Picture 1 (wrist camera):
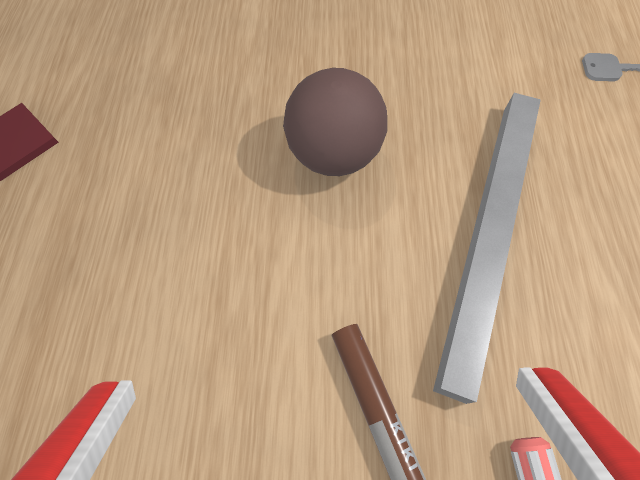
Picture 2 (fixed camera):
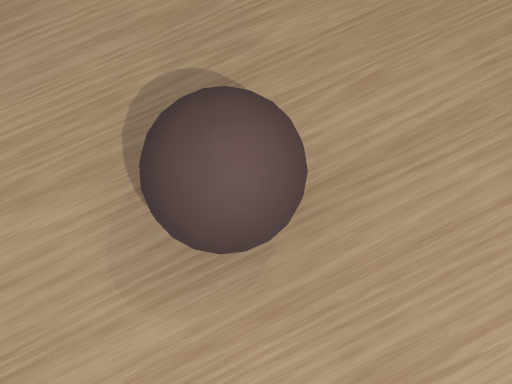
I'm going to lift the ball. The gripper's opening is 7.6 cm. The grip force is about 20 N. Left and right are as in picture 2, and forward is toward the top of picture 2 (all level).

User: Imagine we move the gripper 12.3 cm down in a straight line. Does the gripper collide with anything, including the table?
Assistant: No.
